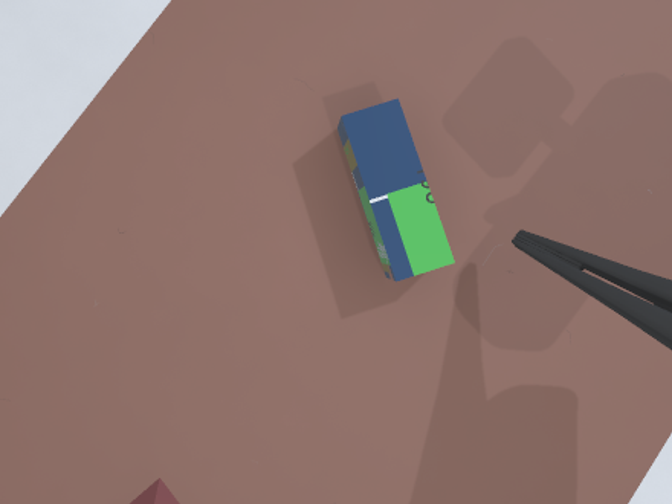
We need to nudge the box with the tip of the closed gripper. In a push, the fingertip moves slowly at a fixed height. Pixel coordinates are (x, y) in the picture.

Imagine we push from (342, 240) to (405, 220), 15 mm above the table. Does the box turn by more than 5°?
Yes
